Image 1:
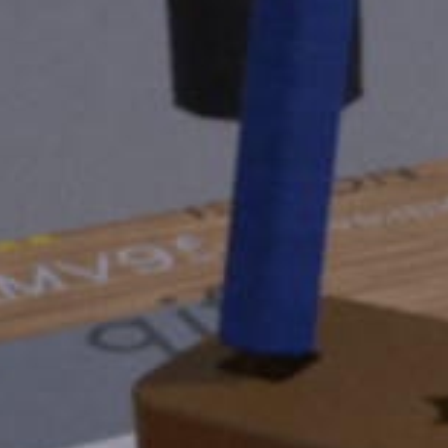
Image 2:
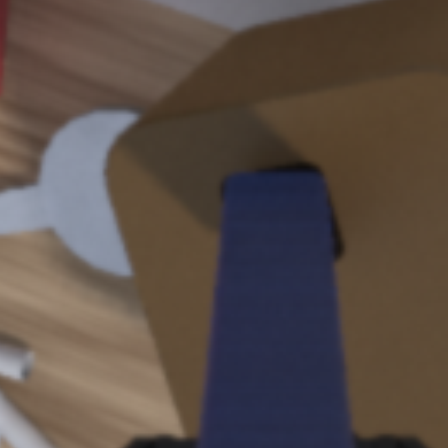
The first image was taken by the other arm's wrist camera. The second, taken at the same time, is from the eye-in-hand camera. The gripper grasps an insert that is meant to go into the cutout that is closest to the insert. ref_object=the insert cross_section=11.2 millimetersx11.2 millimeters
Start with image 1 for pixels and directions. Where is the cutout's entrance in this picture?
[269, 361]
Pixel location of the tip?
[264, 348]
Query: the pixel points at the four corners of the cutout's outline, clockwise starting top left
[210, 368], [258, 338], [327, 354], [281, 385]
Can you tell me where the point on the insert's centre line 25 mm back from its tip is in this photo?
[283, 182]
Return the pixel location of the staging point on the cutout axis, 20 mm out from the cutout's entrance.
[262, 235]
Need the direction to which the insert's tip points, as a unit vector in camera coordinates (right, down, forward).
[-0.12, 0.97, 0.19]
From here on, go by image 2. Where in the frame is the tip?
[275, 218]
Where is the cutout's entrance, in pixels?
[281, 219]
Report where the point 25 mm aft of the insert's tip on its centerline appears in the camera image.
[275, 295]
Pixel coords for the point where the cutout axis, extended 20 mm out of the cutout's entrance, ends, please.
[229, 289]
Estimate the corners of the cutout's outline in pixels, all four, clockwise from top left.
[215, 176], [319, 158], [348, 260], [245, 276]
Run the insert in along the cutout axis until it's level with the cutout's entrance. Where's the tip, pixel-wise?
[280, 212]
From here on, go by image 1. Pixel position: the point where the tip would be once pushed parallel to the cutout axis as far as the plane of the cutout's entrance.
[265, 360]
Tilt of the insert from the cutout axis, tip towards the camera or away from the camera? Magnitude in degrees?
14 deg towards
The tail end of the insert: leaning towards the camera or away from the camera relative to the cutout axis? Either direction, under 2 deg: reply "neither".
Away
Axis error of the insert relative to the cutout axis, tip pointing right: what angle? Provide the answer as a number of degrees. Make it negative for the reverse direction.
-9
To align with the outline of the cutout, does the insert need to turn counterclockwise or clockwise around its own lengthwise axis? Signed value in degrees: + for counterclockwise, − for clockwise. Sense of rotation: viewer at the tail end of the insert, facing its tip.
15
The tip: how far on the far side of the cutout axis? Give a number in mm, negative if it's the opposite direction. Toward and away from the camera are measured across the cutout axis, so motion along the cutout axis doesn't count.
0.5
